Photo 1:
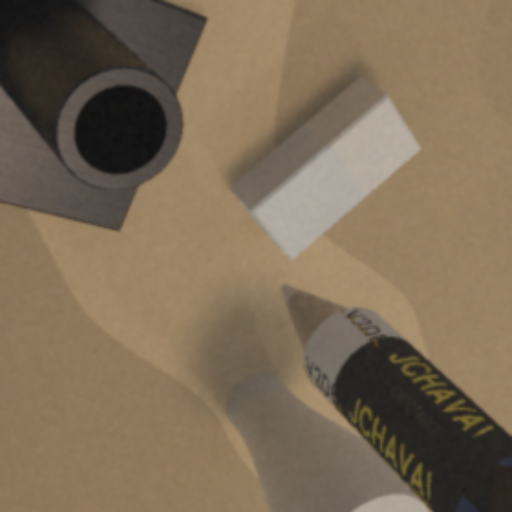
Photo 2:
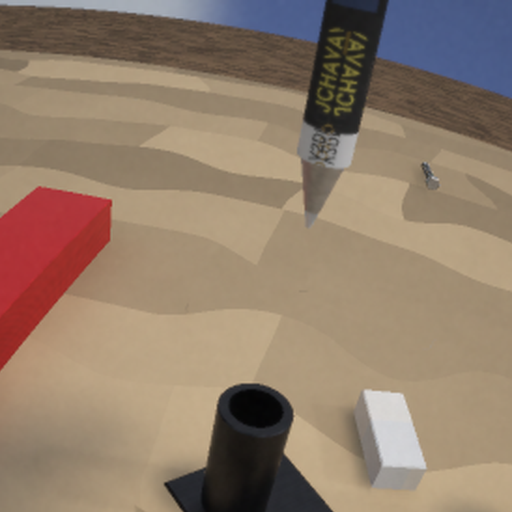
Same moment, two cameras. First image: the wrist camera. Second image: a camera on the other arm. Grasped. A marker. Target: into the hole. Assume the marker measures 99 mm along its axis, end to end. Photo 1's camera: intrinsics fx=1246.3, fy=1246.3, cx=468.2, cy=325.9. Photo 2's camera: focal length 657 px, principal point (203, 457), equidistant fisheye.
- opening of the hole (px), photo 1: (121, 130)
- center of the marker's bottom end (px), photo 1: (284, 288)
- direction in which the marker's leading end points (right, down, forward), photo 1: [-0.54, -0.46, 0.71]
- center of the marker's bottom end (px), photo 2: (308, 227)
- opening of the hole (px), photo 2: (256, 408)
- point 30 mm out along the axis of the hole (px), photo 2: (276, 321)
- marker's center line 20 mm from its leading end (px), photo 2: (326, 147)
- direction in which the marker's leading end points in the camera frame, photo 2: [-0.11, 0.68, 0.73]
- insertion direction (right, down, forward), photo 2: [-0.12, 0.66, 0.74]
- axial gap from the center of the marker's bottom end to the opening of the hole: 56.5 mm
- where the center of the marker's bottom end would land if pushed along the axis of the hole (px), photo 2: (265, 405)
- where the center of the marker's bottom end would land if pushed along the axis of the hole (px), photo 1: (138, 135)
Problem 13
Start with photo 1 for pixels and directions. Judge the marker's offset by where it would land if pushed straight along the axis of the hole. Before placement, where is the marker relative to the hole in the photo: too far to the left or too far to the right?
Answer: It's too far to the right.
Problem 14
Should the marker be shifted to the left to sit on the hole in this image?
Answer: Yes
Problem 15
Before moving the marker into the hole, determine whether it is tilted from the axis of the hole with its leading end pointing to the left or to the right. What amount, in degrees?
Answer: left, 0.7°
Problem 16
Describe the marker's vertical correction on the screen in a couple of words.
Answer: Move it up
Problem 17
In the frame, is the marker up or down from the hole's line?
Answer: It's down from the line in the frame.
